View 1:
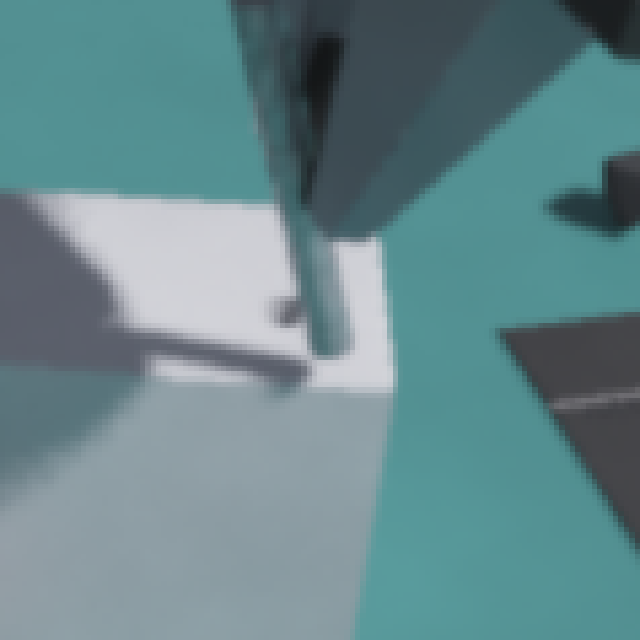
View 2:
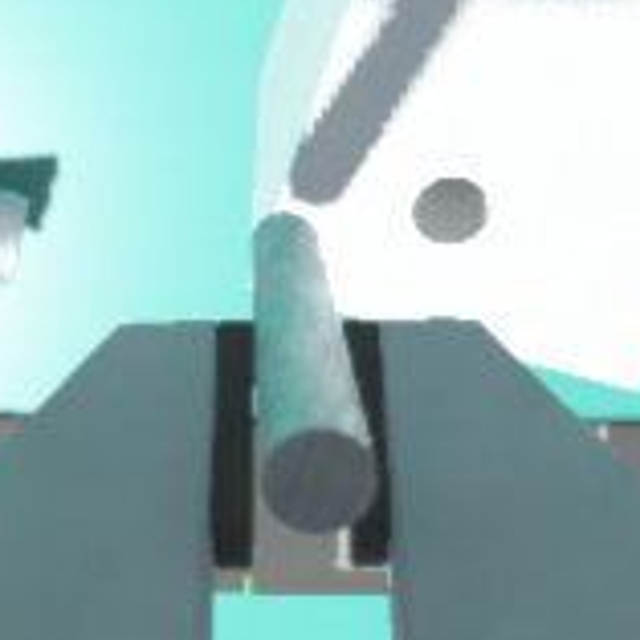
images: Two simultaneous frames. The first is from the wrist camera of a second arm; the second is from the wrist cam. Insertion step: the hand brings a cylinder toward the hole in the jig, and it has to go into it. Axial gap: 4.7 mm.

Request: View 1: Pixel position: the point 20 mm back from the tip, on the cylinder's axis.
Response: [301, 203]

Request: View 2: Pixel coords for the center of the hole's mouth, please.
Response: [451, 211]

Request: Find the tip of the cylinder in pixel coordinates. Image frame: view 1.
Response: [331, 345]

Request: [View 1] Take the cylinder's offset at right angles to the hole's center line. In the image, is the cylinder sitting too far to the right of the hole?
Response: Yes

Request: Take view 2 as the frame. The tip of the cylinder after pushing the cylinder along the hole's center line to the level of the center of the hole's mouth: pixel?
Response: [285, 216]

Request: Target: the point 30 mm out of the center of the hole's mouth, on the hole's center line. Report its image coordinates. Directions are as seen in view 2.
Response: [496, 437]

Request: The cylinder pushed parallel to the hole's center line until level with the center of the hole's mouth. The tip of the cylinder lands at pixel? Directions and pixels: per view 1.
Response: [327, 378]

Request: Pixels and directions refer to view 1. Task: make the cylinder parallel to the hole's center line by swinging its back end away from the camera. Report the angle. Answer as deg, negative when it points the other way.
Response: 4

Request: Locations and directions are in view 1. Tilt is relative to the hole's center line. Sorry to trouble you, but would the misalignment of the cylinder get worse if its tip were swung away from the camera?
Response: Yes

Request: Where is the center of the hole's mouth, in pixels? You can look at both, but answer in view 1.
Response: [285, 311]

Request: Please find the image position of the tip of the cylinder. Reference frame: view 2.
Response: [285, 245]

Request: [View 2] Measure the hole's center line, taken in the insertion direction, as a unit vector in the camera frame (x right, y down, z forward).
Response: [0.01, -0.48, 0.88]

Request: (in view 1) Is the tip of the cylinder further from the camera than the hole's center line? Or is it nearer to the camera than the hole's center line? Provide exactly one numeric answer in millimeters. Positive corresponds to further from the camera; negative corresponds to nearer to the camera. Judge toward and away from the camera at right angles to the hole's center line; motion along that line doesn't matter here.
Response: -12.1

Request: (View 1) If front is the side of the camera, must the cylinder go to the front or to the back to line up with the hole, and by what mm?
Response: To the back, 12.1 mm.

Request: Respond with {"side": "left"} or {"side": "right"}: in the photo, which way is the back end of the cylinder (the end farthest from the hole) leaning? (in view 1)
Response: {"side": "left"}

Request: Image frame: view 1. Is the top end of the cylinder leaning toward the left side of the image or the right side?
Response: Left side

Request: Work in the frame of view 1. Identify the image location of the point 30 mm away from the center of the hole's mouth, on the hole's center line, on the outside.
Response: [310, 92]
